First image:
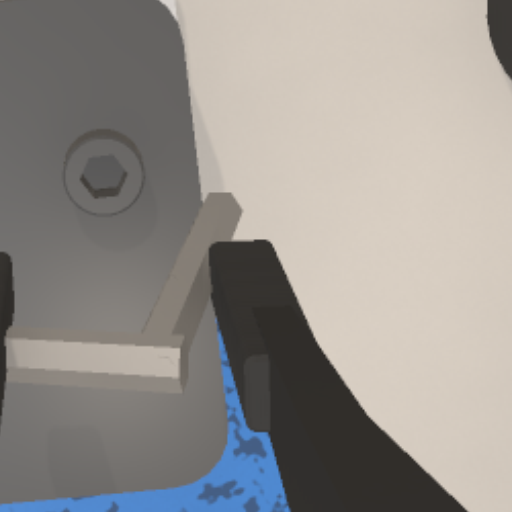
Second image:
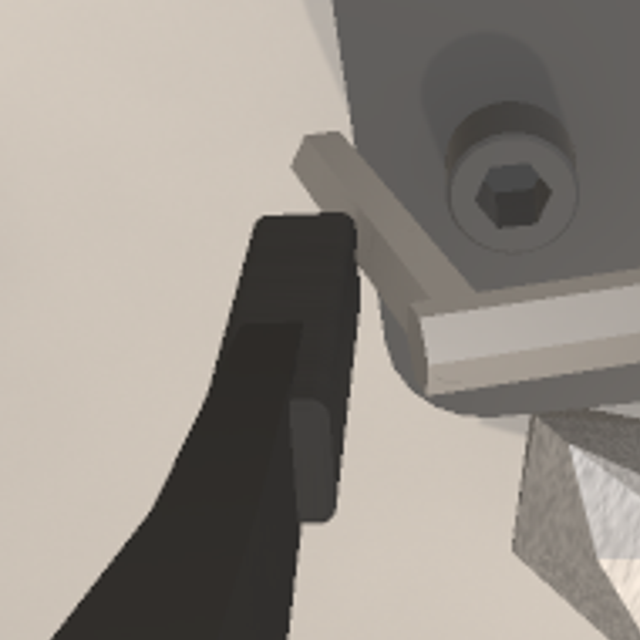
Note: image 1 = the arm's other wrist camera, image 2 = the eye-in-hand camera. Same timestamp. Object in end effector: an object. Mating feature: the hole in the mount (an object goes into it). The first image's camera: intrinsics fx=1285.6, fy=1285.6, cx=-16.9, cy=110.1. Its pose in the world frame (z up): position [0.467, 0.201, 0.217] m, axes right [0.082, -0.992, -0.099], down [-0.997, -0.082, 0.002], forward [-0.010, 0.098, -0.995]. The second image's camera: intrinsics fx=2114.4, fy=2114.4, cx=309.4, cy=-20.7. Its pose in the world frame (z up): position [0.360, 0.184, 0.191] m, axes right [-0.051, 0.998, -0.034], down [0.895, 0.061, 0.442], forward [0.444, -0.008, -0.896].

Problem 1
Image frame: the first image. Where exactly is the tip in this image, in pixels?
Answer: (221, 209)
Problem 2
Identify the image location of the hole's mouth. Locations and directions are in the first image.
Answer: (103, 176)
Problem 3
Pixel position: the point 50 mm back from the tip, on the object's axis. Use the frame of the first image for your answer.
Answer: (150, 375)
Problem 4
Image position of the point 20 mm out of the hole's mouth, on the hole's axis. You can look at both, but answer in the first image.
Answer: (105, 203)
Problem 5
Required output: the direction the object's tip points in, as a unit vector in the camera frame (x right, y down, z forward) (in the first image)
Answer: [0.32, -0.28, 0.91]
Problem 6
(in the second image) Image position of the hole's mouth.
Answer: (513, 196)
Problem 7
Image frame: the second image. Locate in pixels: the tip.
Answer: (323, 161)
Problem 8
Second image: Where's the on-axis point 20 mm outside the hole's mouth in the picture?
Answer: (523, 306)
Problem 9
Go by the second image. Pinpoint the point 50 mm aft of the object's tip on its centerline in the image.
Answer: (474, 357)
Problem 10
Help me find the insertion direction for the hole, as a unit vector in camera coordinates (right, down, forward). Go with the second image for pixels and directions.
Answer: [0.05, -0.34, 0.94]
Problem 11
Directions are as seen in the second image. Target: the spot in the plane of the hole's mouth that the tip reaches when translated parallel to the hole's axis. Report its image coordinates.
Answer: (324, 152)
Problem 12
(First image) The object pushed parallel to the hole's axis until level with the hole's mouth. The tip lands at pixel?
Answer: (220, 206)
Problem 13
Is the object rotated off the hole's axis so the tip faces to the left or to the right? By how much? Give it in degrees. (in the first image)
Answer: Right, 14°
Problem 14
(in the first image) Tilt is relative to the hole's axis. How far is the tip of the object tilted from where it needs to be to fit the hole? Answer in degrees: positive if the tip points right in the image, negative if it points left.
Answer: +14°
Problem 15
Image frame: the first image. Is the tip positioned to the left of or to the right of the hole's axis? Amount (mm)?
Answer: Right, 16.4 mm
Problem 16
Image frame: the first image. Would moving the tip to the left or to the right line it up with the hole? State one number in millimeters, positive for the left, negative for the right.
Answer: 16.4
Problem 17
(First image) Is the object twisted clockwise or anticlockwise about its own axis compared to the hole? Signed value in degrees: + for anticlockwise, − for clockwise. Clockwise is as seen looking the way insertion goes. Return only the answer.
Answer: -4
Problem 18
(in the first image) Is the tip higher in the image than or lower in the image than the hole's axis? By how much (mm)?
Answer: Lower, 4.0 mm
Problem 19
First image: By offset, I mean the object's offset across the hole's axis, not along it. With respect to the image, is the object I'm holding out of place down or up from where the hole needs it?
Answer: down
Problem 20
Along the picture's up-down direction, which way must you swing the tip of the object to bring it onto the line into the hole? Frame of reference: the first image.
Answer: Downward
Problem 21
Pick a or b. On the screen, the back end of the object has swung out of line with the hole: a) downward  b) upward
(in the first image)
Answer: a
